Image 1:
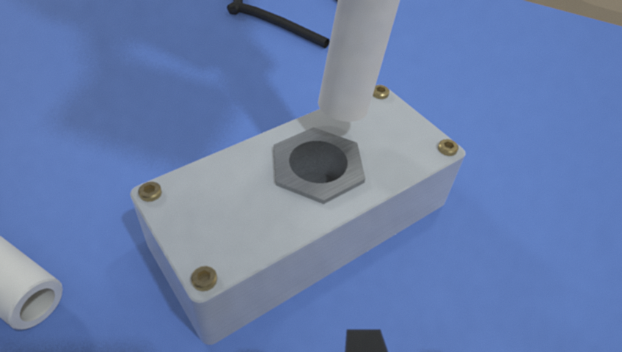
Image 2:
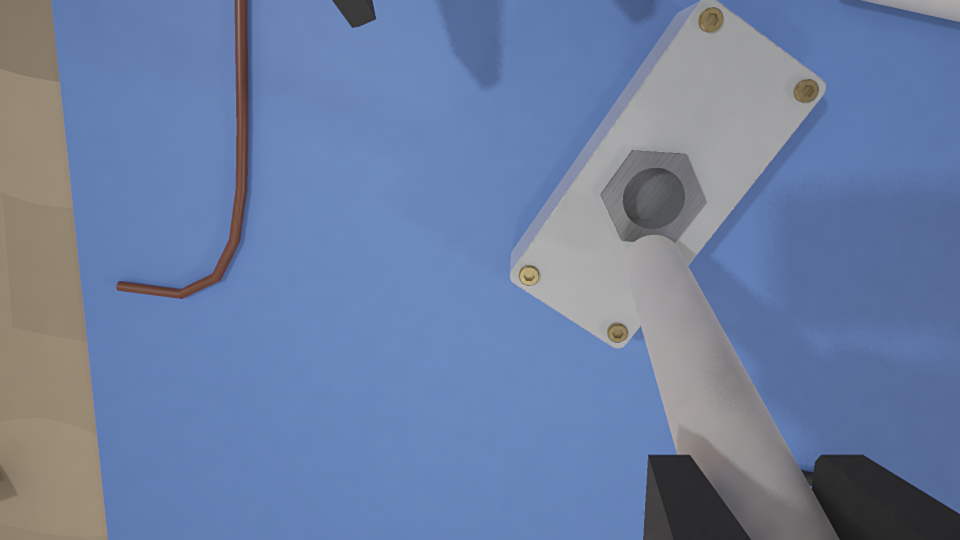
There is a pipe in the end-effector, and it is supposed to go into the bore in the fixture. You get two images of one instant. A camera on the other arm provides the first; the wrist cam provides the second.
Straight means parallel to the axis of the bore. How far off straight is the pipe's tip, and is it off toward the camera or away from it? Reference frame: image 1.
4.7°, toward the camera
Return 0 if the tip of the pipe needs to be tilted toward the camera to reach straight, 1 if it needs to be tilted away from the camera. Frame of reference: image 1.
1
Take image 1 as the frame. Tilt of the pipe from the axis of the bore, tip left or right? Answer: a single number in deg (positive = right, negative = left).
-4.7
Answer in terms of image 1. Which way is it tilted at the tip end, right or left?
left
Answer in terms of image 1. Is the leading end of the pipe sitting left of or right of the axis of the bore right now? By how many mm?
6 mm right
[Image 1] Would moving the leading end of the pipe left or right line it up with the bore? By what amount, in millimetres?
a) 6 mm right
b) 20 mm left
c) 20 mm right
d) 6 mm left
d
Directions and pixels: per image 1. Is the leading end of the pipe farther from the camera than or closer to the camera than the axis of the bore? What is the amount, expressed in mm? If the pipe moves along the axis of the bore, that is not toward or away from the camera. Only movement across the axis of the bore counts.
16 mm farther
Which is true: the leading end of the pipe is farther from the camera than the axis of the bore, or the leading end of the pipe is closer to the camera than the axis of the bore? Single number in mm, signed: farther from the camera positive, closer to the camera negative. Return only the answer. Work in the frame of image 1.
+16
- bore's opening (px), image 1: (318, 161)
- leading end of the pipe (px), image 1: (343, 105)
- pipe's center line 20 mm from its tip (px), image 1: (355, 52)
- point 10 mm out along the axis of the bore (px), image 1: (320, 139)
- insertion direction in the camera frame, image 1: [-0.05, 0.67, 0.74]
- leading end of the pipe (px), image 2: (652, 261)
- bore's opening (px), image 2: (653, 198)
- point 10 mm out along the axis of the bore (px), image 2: (661, 204)
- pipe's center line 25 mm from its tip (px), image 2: (666, 295)
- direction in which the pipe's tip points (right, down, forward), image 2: [0.10, -0.36, 0.93]
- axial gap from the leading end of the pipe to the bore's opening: 11 mm
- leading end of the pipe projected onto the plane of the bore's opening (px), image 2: (645, 252)
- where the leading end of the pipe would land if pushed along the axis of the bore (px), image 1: (339, 129)
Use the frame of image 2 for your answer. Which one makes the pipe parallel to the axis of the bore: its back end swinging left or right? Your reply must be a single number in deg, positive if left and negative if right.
-3.4
